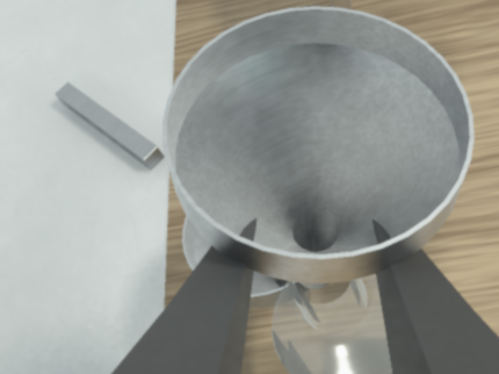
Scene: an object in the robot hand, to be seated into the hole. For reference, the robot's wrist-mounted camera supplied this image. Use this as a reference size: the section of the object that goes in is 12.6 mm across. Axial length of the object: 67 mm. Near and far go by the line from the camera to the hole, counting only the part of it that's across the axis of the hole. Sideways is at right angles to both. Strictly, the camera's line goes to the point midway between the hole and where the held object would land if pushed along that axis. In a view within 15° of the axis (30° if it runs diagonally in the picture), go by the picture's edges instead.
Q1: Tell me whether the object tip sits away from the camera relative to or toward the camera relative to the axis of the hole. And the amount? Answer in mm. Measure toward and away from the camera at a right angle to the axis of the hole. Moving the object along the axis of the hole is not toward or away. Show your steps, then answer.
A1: Tip at (314, 271), hole at (322, 276)
Gap along the axis ≈ 5.5 mm
Pushed straight in, it lands at (318, 279)
Its miss has a component of 0.9 px toward the camera
Scale that way ≈ 3.3 px/mm
Offset = 0.9 / 3.3 = 0.3 mm
Answer: Toward, 0.3 mm
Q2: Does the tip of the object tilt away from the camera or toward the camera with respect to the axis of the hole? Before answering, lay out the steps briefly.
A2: Tip at (314, 271)
50 mm back along its center line: (316, 168)
If it were straight, that would be at (264, 168)
The difference has a component of 19.6 px toward the camera
At about 3.9 px/mm, that's 19.6 / 3.9 = 5.0 mm
Its back end leans asin(5.0 / 50) = 6° that way, so its tip points away from the camera
Answer: Away
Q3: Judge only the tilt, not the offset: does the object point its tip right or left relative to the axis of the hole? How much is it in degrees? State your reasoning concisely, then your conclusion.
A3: Tip at (314, 271)
50 mm back along its center line: (316, 168)
If it were straight, that would be at (264, 168)
The difference has a component of 46.3 px right
At about 4.84 px/mm, that's 46.3 / 4.84 = 9.6 mm
Its back end leans asin(9.6 / 50) = 11° that way, so its tip points left
Answer: Left, 11°
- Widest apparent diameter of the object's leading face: 38 px
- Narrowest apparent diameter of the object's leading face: 35 px
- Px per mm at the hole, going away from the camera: 3.3
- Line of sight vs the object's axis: 25°
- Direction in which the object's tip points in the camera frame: [0.01, 0.52, 0.85]
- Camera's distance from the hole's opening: 19.5 cm
